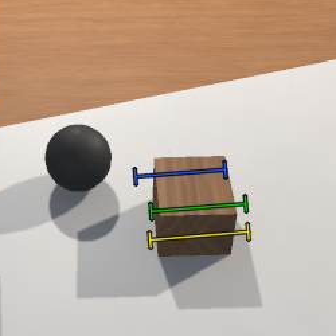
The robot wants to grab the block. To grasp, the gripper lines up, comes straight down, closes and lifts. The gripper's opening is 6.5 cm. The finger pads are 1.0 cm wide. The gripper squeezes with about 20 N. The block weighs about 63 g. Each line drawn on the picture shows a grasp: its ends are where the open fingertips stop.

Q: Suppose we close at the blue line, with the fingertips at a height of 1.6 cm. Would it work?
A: No
